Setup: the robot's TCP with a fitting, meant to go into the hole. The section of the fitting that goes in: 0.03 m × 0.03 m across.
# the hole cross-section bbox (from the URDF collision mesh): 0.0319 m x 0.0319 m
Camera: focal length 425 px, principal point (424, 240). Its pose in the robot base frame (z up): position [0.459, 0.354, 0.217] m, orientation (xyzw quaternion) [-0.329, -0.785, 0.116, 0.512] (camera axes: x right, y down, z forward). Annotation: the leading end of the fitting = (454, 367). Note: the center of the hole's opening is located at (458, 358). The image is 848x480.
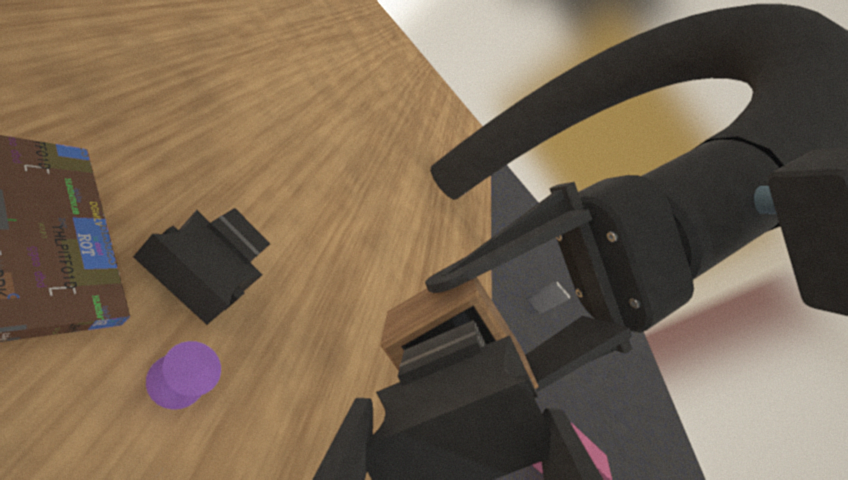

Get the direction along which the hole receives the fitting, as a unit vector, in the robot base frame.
[-0.95, -0.04, -0.30]
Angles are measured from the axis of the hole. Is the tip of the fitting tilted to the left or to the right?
The tip is tilted to the right.
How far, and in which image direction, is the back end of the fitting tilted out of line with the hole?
3° to the left
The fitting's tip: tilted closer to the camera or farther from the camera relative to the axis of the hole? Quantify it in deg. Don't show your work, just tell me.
6 degrees farther
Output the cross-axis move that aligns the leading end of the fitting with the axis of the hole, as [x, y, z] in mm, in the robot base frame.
[-0.6, 0.2, 2.0]
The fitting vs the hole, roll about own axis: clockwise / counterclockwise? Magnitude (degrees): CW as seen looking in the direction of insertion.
6 degrees clockwise
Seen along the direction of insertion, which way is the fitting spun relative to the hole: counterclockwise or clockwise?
It's spun clockwise.
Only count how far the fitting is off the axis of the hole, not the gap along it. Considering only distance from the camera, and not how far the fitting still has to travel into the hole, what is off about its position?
It is too far from the camera
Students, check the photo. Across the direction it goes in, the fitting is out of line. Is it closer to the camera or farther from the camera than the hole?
Farther
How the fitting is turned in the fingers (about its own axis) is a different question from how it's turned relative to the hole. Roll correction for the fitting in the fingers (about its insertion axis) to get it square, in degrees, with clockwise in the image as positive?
27°
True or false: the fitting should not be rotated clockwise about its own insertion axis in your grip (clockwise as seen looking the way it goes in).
False
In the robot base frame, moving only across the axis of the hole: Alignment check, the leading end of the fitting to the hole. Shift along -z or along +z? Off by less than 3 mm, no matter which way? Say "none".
none
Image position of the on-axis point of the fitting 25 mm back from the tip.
(455, 400)
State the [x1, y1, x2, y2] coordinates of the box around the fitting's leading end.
[407, 321, 503, 411]
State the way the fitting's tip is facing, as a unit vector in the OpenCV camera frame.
[0.06, -0.15, 0.99]
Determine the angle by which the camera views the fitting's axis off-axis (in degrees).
25
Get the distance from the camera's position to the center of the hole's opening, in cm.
17.9 cm
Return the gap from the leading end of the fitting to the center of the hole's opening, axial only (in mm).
5
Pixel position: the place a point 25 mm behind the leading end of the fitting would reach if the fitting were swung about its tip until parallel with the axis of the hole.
(459, 406)
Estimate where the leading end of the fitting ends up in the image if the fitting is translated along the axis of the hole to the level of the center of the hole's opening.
(454, 361)
